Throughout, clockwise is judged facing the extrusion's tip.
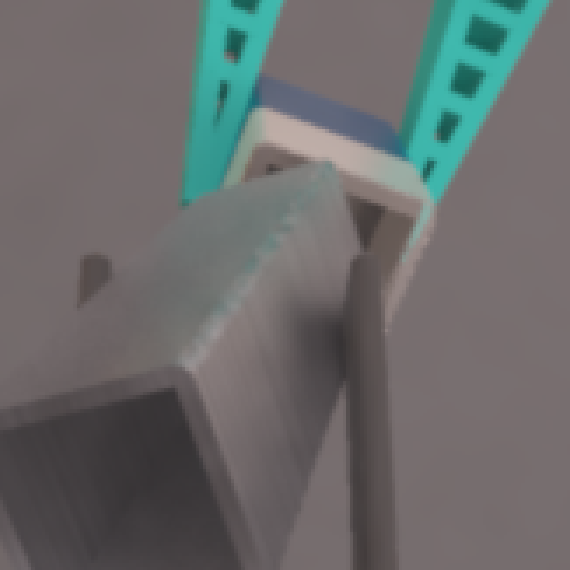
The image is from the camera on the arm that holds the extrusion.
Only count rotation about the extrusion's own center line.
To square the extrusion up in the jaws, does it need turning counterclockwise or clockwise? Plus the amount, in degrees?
counterclockwise, 19.1°

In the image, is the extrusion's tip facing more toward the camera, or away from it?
away
